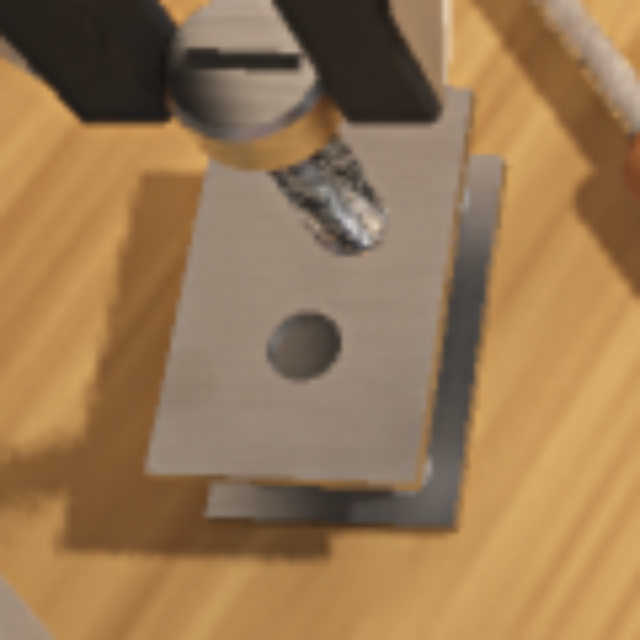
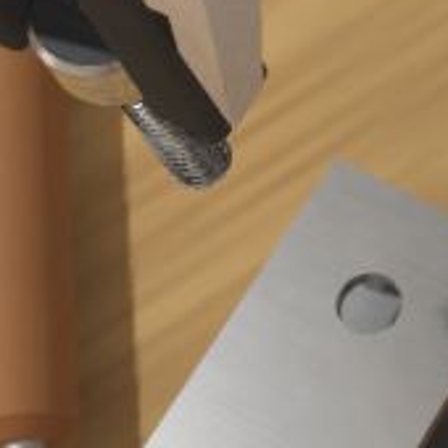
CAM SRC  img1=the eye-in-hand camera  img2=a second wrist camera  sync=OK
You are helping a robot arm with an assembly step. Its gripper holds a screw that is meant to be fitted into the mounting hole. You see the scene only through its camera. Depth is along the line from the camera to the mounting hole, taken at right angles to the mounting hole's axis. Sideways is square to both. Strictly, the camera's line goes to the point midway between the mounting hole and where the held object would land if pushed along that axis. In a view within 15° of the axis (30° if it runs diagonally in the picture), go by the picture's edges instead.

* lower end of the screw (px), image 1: (352, 224)
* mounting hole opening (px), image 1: (304, 346)
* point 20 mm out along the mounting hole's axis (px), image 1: (228, 261)
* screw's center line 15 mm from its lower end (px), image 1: (295, 139)
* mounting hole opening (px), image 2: (369, 303)
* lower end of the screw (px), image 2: (201, 161)
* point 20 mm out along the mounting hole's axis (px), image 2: (330, 231)
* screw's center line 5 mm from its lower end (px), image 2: (184, 136)
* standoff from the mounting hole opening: 26 mm
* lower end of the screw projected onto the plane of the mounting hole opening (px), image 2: (269, 264)
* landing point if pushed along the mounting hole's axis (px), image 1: (431, 339)
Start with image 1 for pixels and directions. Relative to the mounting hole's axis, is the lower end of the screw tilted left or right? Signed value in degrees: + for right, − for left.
-1
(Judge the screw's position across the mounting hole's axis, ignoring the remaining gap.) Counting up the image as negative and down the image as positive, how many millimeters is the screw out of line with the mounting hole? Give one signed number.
-1 mm
